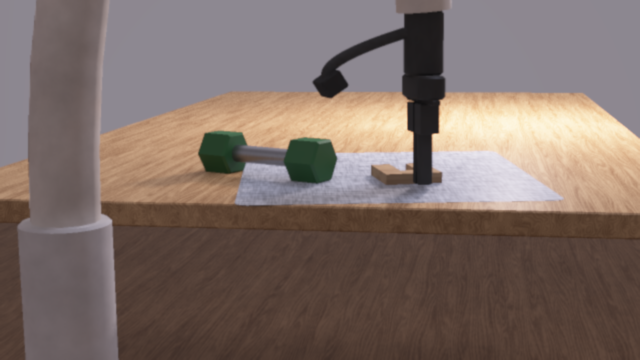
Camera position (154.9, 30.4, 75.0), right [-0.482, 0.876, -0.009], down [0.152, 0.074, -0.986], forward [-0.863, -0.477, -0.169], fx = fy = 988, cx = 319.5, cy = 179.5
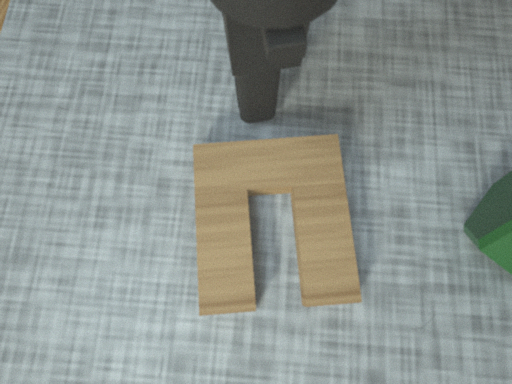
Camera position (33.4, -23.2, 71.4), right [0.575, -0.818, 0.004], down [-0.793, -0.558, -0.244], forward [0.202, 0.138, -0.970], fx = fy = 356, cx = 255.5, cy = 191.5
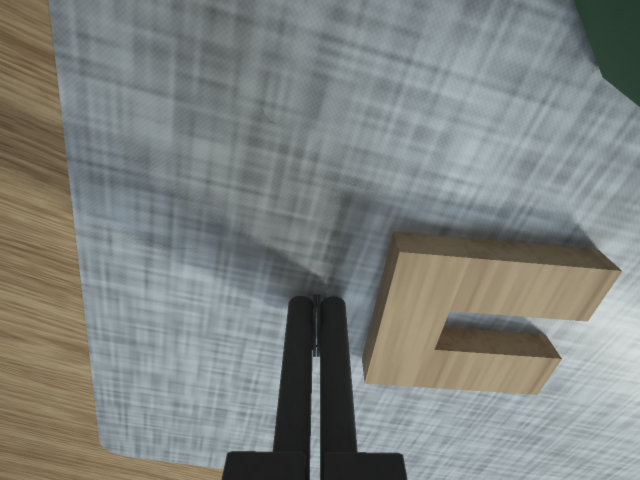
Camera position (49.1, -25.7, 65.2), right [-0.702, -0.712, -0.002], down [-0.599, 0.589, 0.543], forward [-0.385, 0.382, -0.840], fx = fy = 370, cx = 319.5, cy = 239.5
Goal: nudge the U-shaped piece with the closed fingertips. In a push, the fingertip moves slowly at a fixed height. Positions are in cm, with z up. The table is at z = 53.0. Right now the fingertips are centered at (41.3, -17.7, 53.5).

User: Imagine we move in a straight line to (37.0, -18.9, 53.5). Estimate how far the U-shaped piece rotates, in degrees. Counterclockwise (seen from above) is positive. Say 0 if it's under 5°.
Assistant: 19
